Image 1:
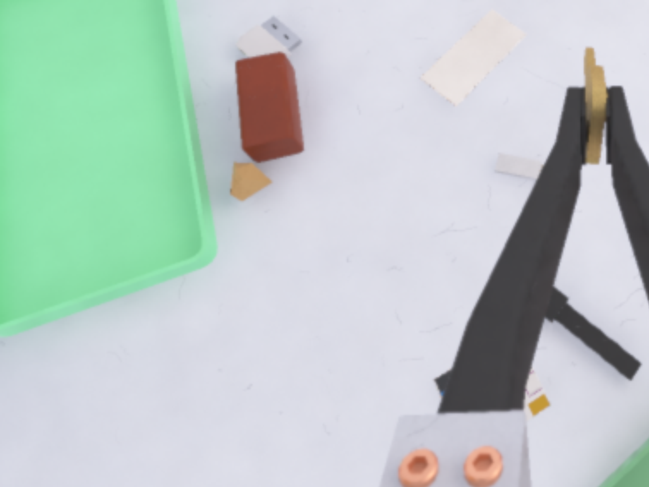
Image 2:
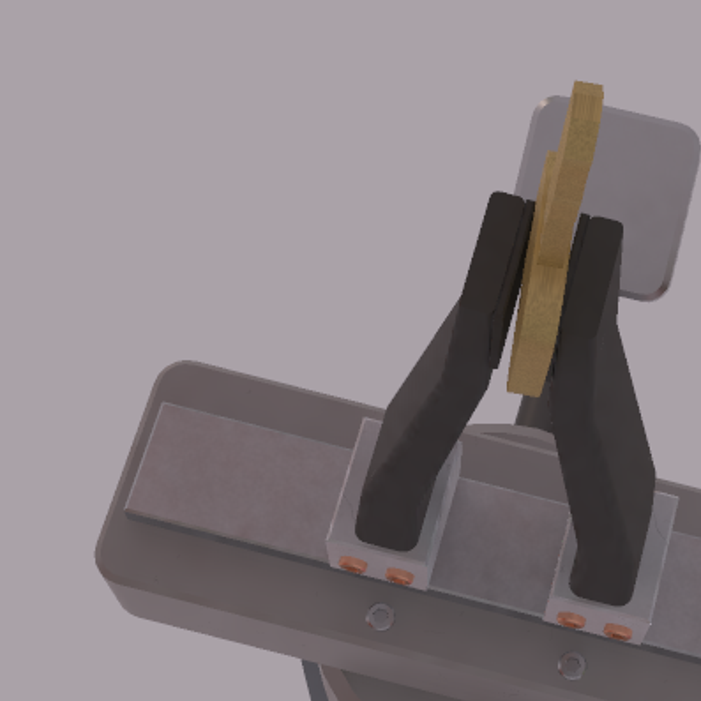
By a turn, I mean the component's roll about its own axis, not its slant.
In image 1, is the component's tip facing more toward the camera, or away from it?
Away
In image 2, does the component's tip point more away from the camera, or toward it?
Toward
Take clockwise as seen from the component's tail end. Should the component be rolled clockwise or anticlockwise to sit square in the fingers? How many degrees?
Anticlockwise, 6 degrees
